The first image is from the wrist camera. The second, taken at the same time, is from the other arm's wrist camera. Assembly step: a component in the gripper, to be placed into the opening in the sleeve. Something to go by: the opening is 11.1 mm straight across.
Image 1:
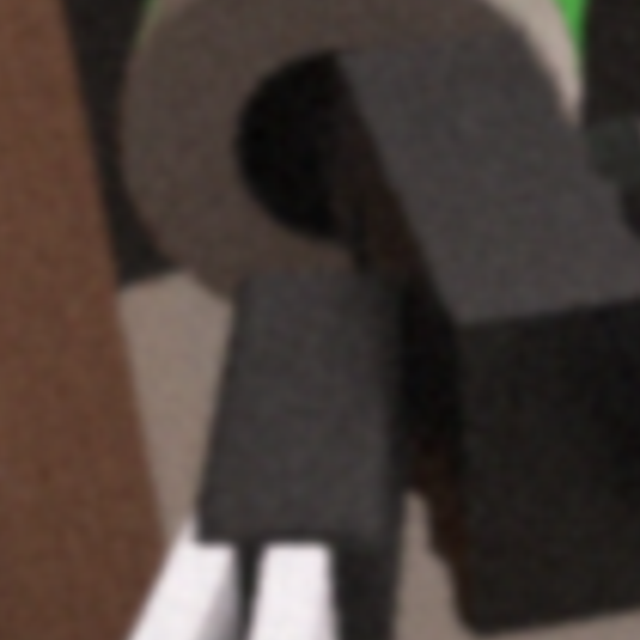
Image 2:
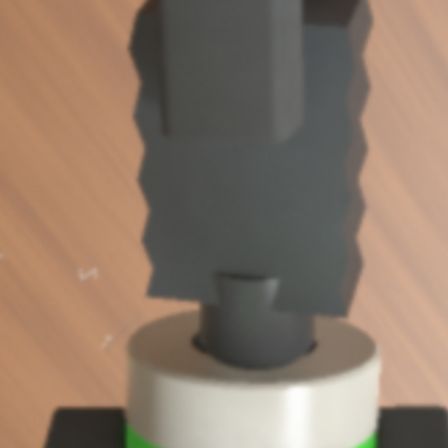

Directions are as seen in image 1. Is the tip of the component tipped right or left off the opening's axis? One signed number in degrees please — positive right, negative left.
-15
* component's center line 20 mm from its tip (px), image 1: (505, 342)
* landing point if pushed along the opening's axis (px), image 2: (256, 355)
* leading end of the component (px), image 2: (257, 339)
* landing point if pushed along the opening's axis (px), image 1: (416, 131)
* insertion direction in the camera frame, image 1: [0.01, -0.51, 0.86]
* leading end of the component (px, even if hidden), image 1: (414, 145)
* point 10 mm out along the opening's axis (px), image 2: (256, 235)
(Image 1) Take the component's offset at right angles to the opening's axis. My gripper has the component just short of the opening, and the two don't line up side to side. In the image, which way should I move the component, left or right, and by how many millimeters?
Left, 3.4 mm
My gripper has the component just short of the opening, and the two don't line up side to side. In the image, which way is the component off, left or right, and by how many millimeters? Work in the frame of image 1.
Right, 3.4 mm
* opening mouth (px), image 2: (253, 342)
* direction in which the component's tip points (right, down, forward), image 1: [-0.26, -0.47, 0.84]
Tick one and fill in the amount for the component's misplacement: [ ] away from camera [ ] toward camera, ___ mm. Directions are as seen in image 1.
Toward camera, 1.7 mm
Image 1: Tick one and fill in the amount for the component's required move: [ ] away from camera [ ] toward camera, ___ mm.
Away from camera, 1.7 mm
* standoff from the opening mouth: 1.4 mm
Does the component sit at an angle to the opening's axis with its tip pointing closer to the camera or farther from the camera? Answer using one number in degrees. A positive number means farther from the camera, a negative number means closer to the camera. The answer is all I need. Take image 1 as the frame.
4
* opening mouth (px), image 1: (347, 151)
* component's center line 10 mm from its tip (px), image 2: (256, 241)
